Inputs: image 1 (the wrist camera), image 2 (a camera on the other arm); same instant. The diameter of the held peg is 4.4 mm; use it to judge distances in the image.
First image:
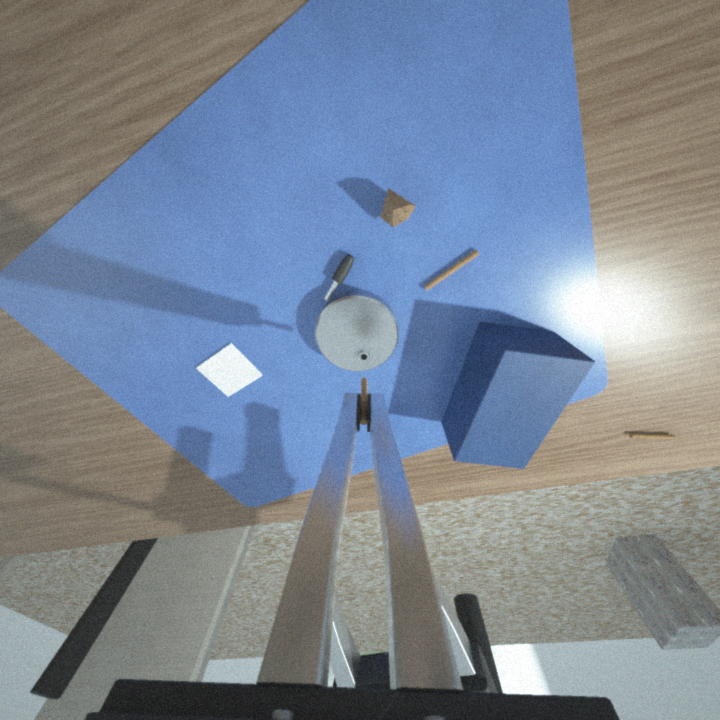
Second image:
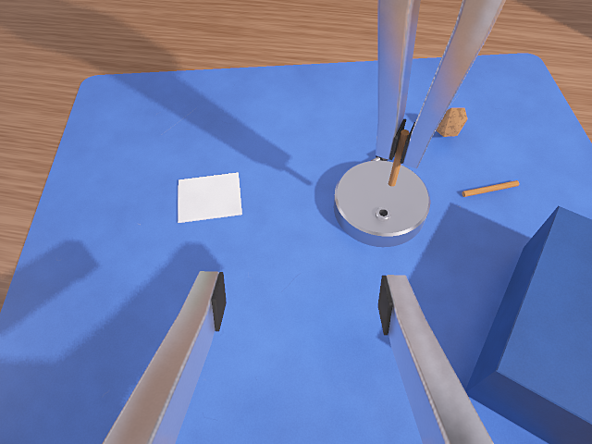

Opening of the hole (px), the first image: (363, 357)
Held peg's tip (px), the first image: (364, 380)
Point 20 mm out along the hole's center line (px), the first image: (363, 370)
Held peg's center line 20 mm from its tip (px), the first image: (364, 397)
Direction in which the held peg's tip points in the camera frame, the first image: [0.02, -0.51, 0.86]
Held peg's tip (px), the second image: (391, 183)
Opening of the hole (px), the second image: (383, 212)
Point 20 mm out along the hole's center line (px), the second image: (388, 194)
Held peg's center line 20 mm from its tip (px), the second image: (397, 161)
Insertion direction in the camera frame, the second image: [0.02, 0.55, 0.83]
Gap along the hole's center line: 32.2 mm
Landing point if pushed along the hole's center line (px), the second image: (384, 213)
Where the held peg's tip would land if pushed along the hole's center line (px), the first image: (364, 357)
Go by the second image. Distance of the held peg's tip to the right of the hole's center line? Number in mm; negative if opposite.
0.6
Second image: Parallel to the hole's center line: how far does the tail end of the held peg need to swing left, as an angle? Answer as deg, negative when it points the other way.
0.0
